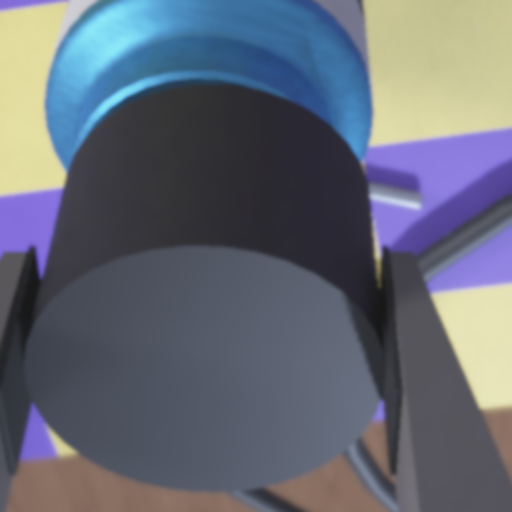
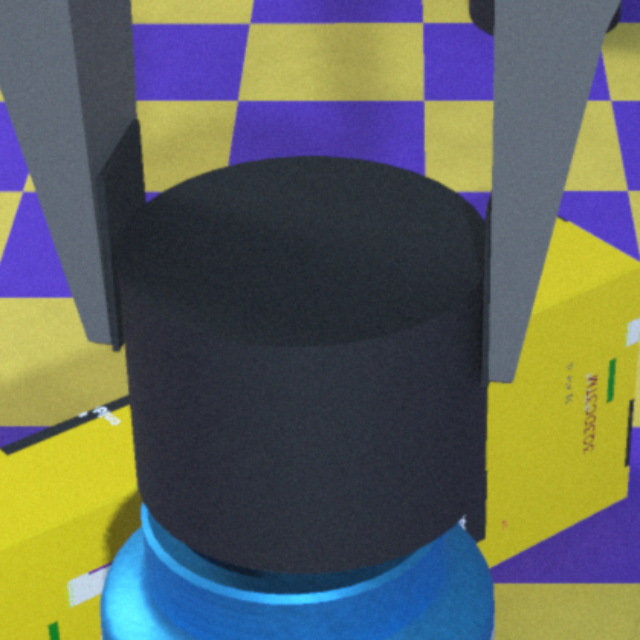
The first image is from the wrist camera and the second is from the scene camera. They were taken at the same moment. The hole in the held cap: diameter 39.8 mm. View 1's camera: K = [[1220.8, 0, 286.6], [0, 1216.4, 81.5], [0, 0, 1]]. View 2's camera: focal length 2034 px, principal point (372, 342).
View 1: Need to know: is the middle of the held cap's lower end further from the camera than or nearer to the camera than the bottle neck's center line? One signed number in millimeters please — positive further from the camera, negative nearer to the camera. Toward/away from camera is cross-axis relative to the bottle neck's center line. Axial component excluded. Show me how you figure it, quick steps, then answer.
View 1: leading end at (217, 208), bottle neck at (203, 182)
View 2: leading end at (311, 463), bottle neck at (294, 499)
Let g be the gap along the axis, d the offset away from view 1's camera, and s the offset to the right in view 1
s ≈ 2.3 mm
In view 1 it looks 3.4 mm out along the axis: 0.64 g + 0.77 d - 0.01 s = 3.4
In view 2 it looks 4.4 mm out along the axis: 0.79 g - 0.58 d - 0.2 s = 4.4
Solving: g = 5.8 mm, d = -0.4 mm
So: -0.4
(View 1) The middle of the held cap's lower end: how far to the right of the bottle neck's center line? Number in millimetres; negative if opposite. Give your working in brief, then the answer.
Leading end at (217, 208), bottle neck at (203, 182)
Gap along the axis ≈ 5.8 mm
Pushed straight on, it lands at (219, 182)
Its miss has a component of 15.8 px to the right
Scale that way ≈ 6.89 px/mm
Offset = 15.8 / 6.89 = 2.3 mm
So: 2.3
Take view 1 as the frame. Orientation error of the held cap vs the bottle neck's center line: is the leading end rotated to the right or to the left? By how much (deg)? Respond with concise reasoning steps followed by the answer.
Leading end at (217, 208)
30 mm back along its center line: (206, 369)
If it were straight, that would be at (206, 369)
The difference has a component of 0.0 px to the left
At about 8.26 px/mm, that's 0.0 / 8.26 = 0.0 mm
Its tail end leans asin(0.0 / 30) = 0° that way
So: 0°
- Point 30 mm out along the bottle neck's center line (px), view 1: (190, 335)
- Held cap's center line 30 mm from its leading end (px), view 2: (305, 255)
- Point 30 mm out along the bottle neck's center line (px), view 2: (286, 296)
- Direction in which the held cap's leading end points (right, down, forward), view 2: [0.01, 0.84, 0.55]
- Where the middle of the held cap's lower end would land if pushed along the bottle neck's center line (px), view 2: (312, 500)
